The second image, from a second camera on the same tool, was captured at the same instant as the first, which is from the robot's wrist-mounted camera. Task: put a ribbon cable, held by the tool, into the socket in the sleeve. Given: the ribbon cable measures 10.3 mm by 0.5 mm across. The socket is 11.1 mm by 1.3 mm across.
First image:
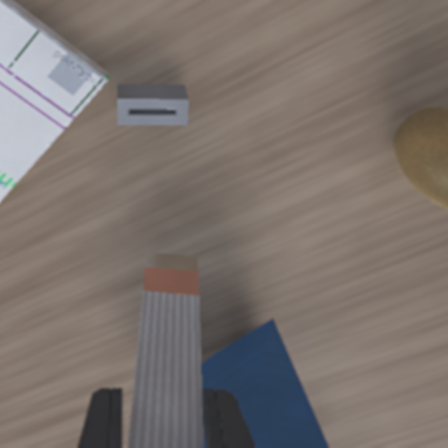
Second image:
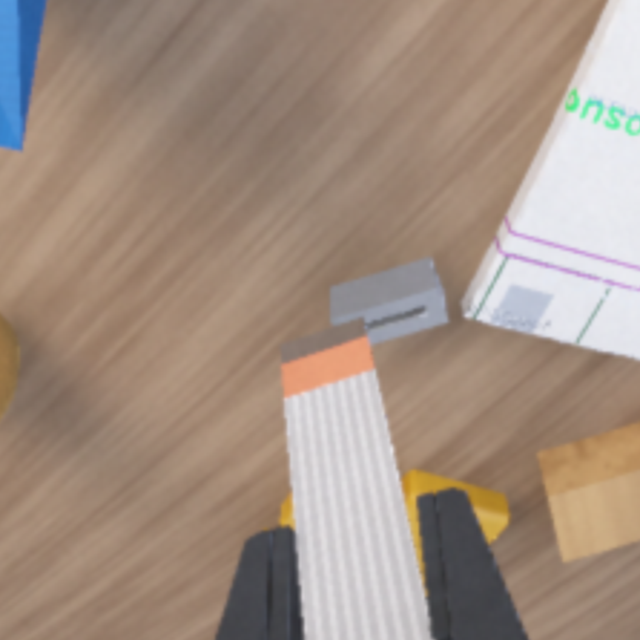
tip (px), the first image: [172, 255]
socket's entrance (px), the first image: [152, 112]
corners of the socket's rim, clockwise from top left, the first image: [128, 109], [176, 109], [176, 114], [128, 114]
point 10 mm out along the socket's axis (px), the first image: [154, 133]
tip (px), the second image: [321, 332]
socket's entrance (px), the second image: [389, 321]
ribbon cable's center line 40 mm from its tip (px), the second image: [362, 603]
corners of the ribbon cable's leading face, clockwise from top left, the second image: [280, 344], [362, 316], [363, 319], [281, 347]
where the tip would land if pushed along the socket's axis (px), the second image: [322, 222]
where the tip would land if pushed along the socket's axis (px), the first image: [164, 184]

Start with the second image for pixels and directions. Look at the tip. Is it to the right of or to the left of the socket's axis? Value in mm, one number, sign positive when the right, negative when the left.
-9

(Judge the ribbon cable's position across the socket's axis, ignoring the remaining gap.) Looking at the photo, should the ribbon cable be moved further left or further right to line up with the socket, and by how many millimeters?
Further right, 9 mm

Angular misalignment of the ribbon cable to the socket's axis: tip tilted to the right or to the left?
left

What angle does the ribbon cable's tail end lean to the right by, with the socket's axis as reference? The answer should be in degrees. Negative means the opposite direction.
5

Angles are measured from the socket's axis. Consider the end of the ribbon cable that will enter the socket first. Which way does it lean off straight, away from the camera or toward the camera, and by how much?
Away from the camera, 2°

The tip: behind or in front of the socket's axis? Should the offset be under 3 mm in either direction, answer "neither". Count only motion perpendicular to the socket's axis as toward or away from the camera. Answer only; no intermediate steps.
in front

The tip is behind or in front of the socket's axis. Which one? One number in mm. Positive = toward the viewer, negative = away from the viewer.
18

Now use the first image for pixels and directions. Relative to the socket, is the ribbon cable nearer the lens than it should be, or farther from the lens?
Farther

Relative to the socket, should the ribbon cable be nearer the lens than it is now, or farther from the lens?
Nearer
